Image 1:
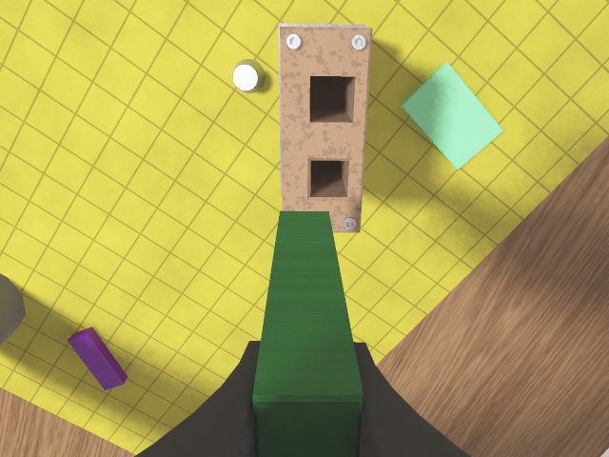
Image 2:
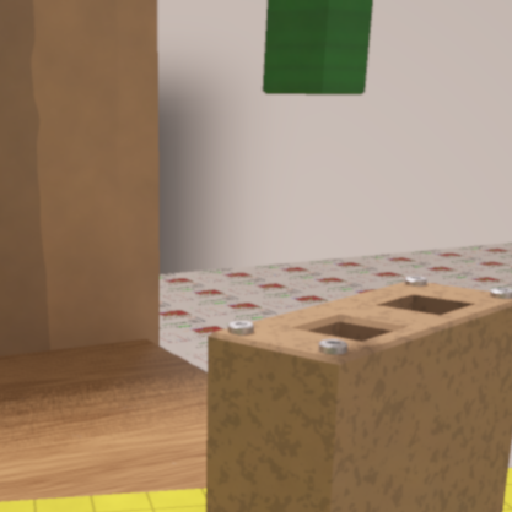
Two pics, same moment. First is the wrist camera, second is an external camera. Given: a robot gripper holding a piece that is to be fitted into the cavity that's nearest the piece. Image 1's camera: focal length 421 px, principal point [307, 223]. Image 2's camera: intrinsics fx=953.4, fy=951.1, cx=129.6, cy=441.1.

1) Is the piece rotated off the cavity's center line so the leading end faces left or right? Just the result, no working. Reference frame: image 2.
Left

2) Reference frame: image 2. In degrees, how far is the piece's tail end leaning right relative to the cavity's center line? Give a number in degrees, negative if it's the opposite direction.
2

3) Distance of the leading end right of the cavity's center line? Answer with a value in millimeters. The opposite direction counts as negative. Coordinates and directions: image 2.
-11.1

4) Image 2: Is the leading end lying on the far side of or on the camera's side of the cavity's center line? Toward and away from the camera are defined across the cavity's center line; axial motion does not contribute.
Far side

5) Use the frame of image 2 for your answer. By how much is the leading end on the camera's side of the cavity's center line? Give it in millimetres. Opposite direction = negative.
-2.8
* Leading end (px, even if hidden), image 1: [304, 233]
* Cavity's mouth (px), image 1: [329, 179]
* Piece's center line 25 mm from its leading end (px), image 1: [304, 266]
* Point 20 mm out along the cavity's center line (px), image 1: [331, 193]
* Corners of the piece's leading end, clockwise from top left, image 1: [281, 212], [326, 212], [325, 253], [282, 253]
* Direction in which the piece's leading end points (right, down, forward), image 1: [-0.01, -0.35, 0.94]
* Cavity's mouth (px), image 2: [349, 327]
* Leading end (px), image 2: [313, 94]
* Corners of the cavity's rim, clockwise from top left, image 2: [298, 327], [339, 316], [400, 326], [359, 339]
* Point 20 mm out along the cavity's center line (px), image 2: [354, 242]
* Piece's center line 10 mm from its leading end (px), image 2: [316, 46]
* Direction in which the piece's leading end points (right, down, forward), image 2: [-0.01, 0.94, 0.35]
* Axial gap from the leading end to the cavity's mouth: 52.5 mm
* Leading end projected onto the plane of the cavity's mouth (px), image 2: [302, 323]
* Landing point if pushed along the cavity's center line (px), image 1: [305, 188]
